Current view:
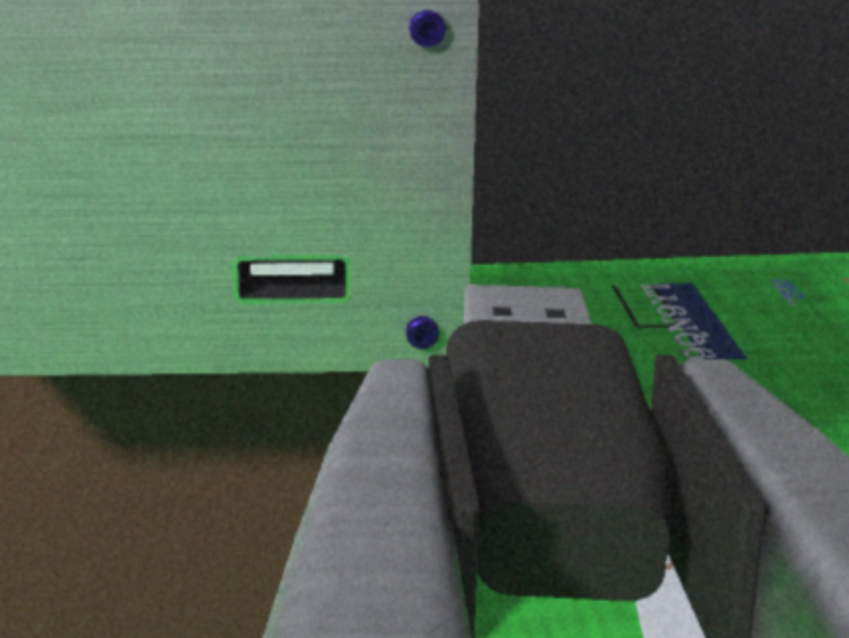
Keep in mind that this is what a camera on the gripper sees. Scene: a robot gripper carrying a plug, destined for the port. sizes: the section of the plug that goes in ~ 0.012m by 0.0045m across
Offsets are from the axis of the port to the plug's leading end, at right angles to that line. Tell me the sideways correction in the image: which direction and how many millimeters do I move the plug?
Left, 24.9 mm
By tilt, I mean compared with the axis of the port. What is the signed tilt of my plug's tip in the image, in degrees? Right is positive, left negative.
4°
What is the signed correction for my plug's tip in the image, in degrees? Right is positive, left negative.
-4°
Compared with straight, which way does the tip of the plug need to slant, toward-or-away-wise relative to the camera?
Toward the camera
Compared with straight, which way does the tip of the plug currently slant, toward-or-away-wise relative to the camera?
Away from the camera
